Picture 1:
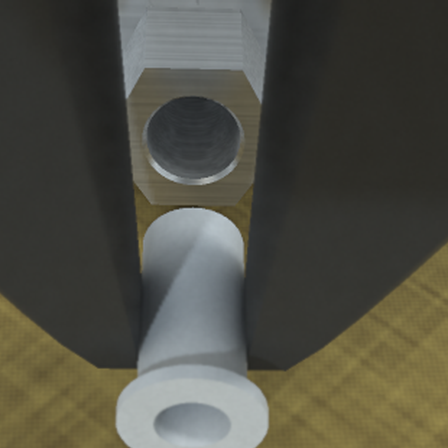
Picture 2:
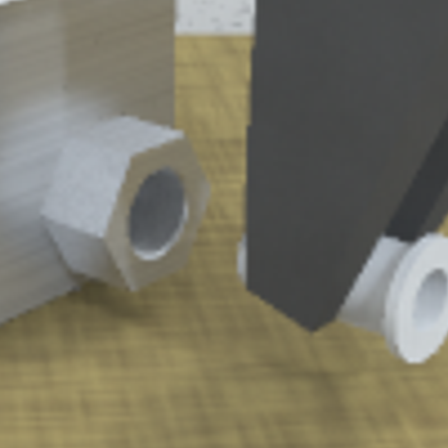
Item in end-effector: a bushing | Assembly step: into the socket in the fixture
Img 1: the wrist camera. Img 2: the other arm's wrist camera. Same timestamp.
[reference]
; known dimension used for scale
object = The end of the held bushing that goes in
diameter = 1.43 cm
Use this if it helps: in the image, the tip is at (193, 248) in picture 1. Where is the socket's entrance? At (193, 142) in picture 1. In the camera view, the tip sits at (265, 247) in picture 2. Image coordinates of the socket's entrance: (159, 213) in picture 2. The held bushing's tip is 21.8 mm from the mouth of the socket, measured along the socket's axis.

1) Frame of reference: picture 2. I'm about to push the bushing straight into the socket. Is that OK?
Yes. It's lined up and straight, so guide it straight in.
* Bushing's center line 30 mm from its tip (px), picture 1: (192, 422)
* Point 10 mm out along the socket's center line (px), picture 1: (193, 189)
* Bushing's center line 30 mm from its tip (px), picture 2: (428, 299)
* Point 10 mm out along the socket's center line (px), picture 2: (206, 228)
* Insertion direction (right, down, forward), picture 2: [-0.85, -0.17, 0.50]
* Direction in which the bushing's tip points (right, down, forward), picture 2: [-0.85, -0.17, 0.50]
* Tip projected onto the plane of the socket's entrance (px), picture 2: (159, 212)
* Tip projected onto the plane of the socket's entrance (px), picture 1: (193, 142)
